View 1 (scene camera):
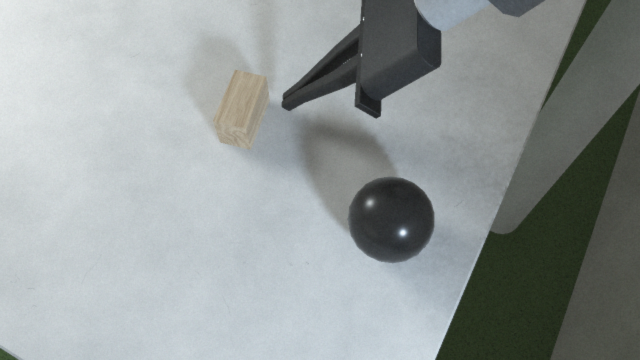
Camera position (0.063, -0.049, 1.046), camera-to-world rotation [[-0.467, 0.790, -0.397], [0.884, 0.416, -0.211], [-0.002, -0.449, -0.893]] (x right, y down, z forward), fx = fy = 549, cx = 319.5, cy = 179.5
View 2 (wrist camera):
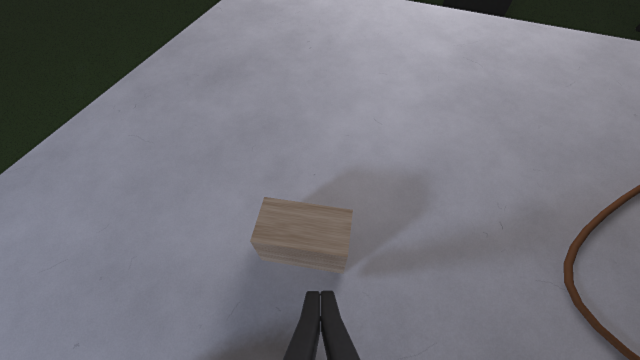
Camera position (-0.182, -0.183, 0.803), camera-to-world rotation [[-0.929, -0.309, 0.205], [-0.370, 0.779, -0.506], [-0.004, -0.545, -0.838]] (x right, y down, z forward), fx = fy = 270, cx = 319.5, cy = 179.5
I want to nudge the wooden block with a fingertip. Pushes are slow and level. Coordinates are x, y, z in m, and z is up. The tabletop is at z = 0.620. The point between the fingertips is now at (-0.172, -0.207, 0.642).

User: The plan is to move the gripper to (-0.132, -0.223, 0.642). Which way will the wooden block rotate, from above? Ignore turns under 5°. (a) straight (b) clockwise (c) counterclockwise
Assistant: b

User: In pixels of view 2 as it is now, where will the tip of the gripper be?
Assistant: (269, 247)

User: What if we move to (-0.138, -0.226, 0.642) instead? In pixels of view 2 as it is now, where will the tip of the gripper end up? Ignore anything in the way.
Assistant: (280, 246)

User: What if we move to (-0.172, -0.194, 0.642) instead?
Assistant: (311, 323)

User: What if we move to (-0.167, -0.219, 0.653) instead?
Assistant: (320, 270)
